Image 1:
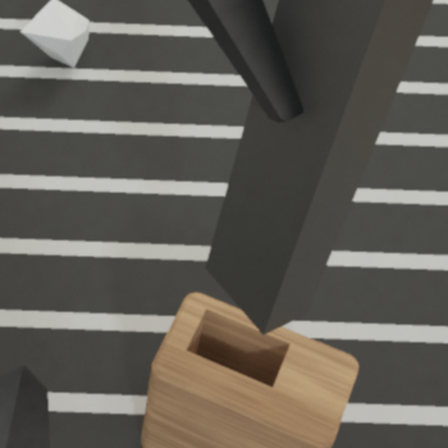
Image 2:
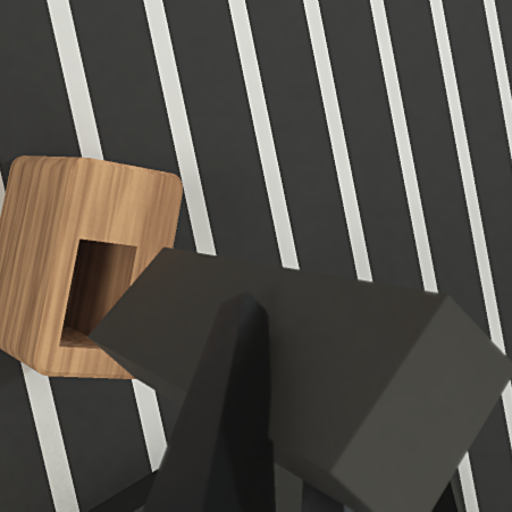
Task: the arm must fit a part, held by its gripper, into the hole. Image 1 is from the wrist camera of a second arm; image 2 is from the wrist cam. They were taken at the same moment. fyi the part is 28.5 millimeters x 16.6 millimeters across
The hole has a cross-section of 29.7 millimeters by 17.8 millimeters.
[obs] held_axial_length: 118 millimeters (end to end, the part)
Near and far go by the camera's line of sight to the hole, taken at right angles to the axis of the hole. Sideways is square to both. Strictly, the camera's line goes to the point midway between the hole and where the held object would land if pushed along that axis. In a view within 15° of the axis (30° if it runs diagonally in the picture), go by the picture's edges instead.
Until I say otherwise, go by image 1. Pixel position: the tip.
[255, 290]
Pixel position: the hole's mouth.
[238, 347]
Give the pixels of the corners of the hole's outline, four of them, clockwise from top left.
[206, 308], [290, 343], [272, 387], [186, 350]
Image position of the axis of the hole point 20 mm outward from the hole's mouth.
[247, 313]
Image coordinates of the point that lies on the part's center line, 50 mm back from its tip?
[295, 169]
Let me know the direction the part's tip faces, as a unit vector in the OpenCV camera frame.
[-0.11, 0.73, 0.68]
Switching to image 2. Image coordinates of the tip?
[149, 311]
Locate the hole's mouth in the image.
[99, 295]
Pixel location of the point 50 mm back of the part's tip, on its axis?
[228, 341]
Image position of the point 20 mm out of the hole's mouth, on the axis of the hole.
[128, 305]
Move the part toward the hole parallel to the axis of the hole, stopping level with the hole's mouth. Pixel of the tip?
[99, 293]
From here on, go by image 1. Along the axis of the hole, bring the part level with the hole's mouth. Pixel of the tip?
[239, 347]
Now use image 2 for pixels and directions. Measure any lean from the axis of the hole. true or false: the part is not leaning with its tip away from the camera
false
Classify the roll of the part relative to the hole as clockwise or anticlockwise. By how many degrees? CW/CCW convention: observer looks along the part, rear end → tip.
clockwise, 33°
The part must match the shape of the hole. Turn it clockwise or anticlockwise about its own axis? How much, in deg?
anticlockwise, 33°
